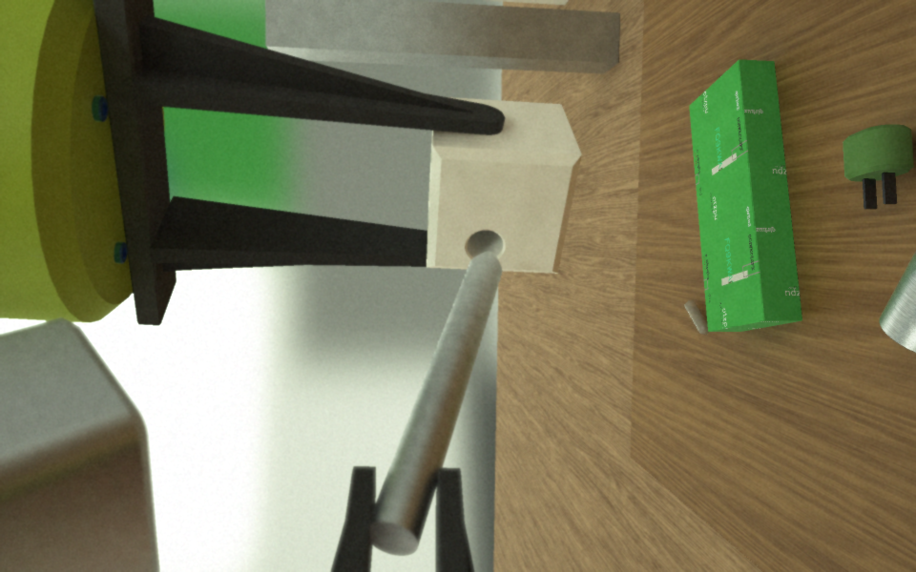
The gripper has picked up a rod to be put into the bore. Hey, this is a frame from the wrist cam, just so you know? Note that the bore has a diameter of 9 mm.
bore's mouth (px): [485, 246]
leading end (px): [489, 258]
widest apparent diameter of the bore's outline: 36 px
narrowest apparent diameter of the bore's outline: 30 px
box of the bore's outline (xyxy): [466, 231, 503, 261]
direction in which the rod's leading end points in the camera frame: [0.22, -0.56, 0.80]
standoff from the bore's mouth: 11.7 mm
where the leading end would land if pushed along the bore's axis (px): [486, 231]
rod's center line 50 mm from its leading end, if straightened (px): [507, 429]
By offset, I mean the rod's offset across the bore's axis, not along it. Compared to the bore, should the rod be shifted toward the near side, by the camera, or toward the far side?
Toward the far side, 4.4 mm.
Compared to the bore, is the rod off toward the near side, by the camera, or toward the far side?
Toward the near side, 4.4 mm.
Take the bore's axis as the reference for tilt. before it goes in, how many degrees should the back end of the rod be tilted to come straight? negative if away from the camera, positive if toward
-3°
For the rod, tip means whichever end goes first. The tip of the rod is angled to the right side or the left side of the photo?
It is angled to the right side.
